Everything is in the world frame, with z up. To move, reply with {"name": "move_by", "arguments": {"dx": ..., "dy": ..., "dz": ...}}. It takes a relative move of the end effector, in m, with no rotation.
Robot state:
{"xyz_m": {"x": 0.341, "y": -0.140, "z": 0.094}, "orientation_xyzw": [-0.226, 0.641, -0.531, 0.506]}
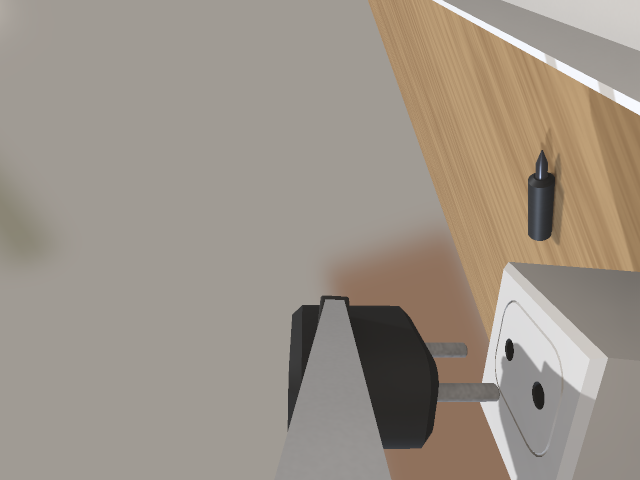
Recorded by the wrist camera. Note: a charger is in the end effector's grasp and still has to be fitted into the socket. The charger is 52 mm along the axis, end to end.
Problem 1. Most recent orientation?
[-0.226, 0.641, -0.531, 0.506]
